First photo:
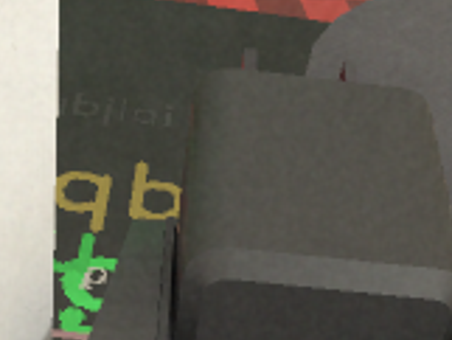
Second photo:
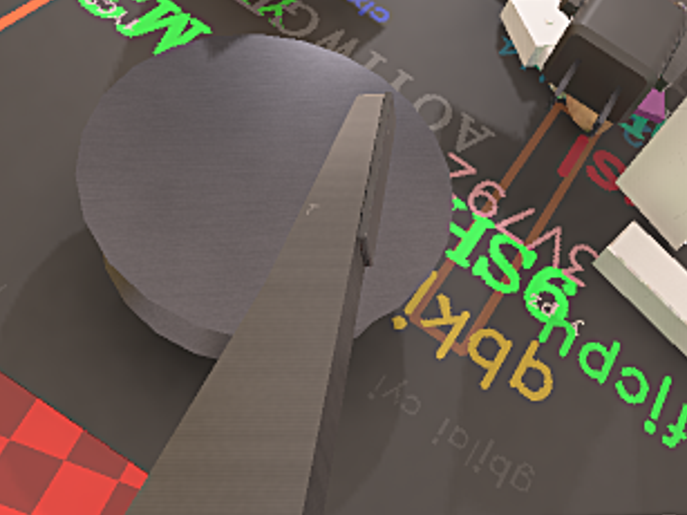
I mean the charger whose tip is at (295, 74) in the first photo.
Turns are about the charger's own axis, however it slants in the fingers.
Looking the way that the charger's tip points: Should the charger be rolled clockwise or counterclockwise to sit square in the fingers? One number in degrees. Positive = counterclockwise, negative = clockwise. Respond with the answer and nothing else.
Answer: 7.9

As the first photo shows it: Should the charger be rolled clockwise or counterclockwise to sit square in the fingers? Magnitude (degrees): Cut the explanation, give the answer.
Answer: 7.9 deg counterclockwise

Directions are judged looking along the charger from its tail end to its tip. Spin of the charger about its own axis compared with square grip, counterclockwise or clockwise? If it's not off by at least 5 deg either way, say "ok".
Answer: clockwise
